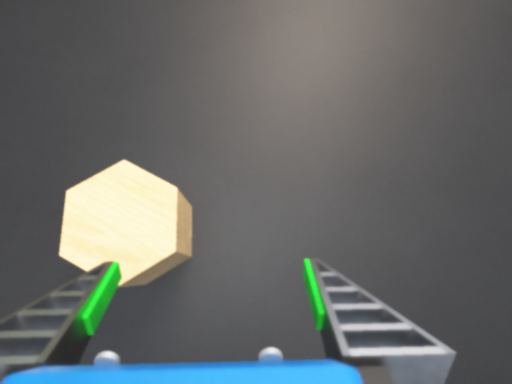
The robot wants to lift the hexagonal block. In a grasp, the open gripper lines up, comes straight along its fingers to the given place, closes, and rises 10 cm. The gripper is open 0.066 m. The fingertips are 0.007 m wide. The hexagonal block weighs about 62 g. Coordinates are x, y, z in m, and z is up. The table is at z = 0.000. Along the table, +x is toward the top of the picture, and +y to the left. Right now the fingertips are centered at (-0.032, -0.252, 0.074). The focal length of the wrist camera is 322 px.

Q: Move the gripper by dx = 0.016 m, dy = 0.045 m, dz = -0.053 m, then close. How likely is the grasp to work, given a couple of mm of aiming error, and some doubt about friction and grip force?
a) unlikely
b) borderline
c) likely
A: c

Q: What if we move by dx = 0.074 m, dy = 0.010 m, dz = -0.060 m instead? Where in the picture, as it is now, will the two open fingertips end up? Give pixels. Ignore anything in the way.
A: (155, 142) and (265, 142)

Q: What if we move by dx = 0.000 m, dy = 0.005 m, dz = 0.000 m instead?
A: (106, 269) and (289, 266)
